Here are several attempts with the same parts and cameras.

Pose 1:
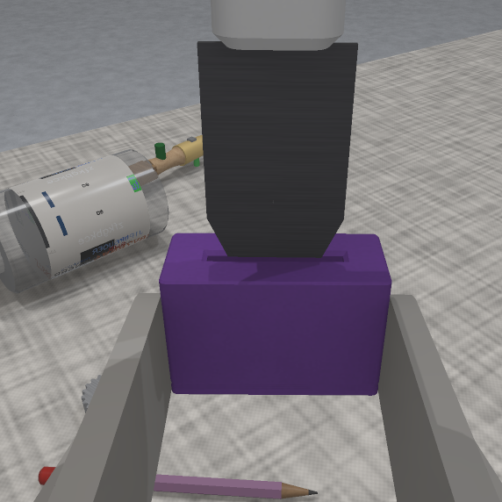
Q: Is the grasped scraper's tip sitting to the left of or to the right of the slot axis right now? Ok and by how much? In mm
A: 0.1 mm left
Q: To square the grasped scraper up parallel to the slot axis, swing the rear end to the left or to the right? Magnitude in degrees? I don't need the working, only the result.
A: 0°
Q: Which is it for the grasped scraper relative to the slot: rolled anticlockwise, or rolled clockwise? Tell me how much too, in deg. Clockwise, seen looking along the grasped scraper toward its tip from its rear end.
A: 0°

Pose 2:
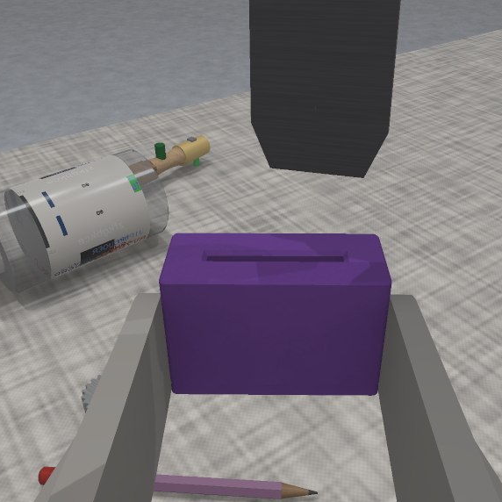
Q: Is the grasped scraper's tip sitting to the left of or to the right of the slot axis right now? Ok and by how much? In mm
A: 6.9 mm right
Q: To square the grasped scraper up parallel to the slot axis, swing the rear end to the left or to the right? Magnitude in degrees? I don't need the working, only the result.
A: 0°
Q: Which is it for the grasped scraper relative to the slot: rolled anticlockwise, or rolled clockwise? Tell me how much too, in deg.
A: 18° clockwise

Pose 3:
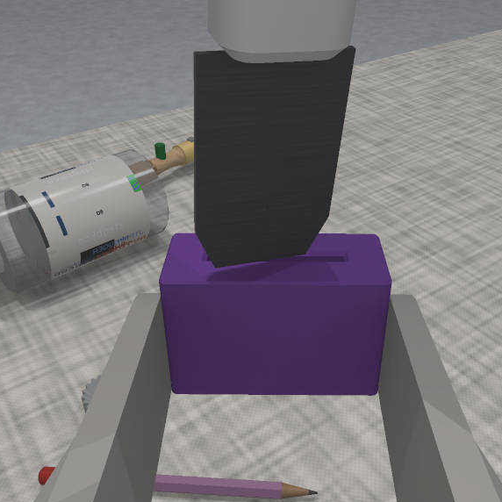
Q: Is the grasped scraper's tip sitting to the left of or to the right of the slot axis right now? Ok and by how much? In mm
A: 2.6 mm left
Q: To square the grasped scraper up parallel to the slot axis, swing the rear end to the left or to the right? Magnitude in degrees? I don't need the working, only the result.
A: 4° left
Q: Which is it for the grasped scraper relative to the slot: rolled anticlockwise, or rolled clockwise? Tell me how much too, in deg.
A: 20° anticlockwise
